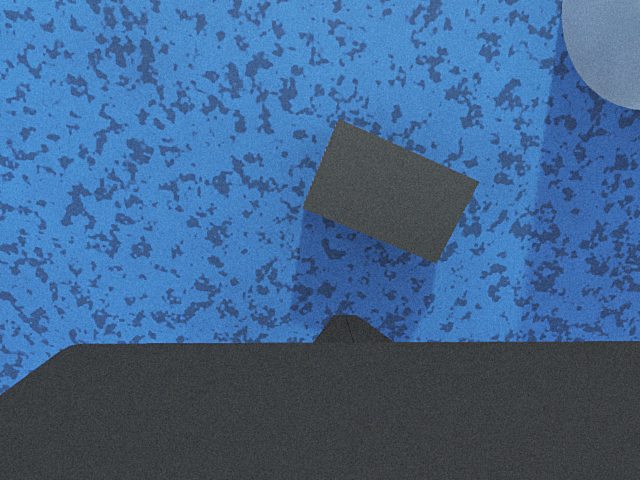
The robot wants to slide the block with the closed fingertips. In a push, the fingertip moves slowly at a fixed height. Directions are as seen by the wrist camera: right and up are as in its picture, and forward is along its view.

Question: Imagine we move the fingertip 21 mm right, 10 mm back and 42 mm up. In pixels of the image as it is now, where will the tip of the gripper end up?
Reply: (407, 214)

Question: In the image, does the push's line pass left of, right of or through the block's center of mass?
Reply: Right of it

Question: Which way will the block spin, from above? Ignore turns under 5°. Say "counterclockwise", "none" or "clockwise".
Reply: counterclockwise

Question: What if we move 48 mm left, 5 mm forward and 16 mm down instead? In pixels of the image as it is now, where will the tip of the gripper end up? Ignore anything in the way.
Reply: (218, 365)
